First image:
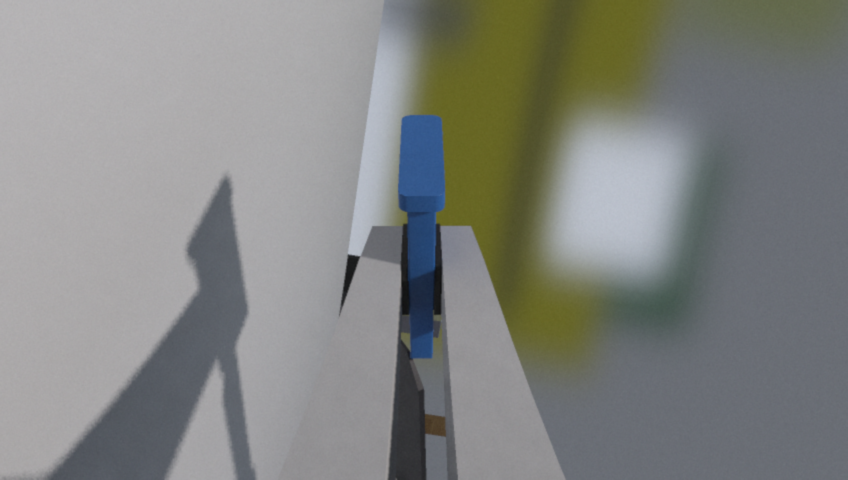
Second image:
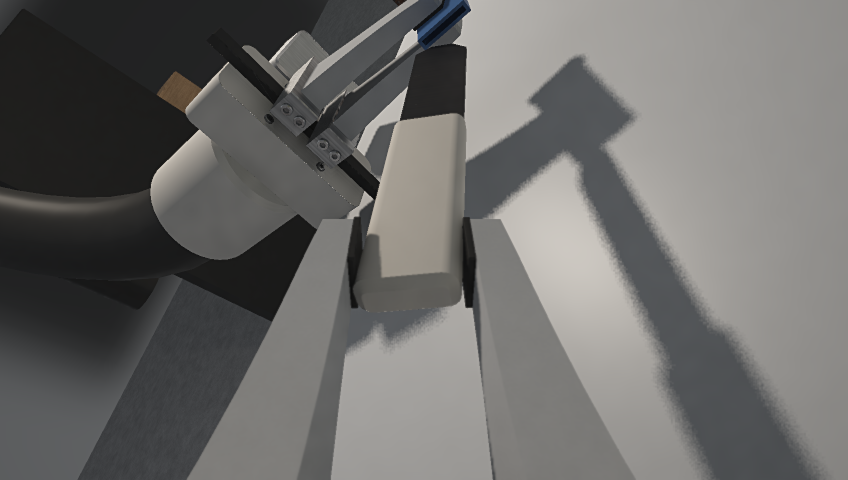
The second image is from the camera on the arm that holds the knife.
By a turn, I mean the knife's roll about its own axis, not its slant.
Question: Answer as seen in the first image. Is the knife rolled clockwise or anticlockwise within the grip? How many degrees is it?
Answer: 11° clockwise
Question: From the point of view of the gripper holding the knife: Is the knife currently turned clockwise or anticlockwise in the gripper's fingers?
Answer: anticlockwise
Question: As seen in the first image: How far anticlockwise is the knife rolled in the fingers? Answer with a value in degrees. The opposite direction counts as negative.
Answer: -11
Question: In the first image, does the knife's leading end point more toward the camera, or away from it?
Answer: toward
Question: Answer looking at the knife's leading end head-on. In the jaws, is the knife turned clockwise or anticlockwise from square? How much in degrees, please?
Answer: 11° clockwise
